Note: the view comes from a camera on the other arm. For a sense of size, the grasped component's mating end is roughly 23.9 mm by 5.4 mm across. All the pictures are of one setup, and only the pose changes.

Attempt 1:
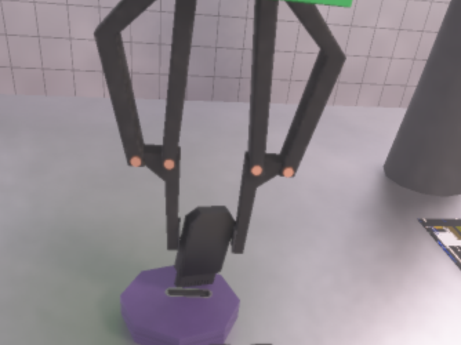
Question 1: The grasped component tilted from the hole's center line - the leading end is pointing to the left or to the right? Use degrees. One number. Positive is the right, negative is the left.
-8.3
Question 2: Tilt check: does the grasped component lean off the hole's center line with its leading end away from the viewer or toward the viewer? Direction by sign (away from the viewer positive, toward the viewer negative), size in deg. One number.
2.6
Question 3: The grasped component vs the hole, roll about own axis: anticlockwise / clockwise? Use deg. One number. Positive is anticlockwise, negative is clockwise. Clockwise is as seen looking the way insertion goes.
22.6
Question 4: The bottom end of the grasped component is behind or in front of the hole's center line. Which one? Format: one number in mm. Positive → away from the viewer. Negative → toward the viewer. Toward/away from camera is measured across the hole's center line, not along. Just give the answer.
4.5
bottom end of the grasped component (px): [194, 283]
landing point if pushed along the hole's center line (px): [193, 288]

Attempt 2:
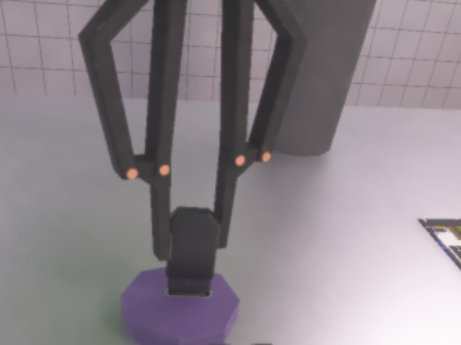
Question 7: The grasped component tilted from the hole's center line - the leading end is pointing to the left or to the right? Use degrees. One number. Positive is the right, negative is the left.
0.0
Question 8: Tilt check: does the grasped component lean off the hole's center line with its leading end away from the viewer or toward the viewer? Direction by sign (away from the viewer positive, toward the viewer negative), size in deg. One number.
0.0
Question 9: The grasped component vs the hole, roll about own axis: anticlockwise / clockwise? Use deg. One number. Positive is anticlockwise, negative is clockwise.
0.0
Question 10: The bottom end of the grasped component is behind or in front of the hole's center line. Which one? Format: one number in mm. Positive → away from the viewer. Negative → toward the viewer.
0.0
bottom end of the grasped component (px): [189, 288]
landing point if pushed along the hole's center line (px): [188, 292]

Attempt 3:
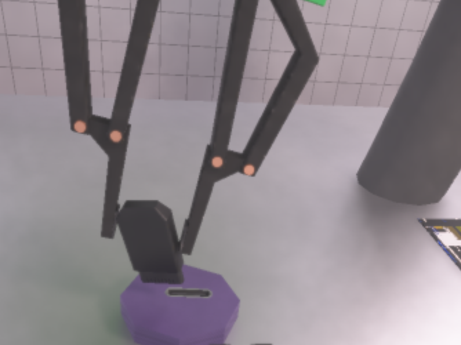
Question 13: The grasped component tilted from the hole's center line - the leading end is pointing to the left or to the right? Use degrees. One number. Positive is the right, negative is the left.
12.7
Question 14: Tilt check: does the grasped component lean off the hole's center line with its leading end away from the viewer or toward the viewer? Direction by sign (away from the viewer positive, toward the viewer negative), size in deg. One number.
6.3
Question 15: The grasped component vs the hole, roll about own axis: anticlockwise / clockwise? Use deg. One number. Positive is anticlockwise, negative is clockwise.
-14.2
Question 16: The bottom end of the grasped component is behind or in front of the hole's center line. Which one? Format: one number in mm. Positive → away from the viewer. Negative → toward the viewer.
-5.7
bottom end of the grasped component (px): [162, 280]
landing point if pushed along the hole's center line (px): [162, 298]
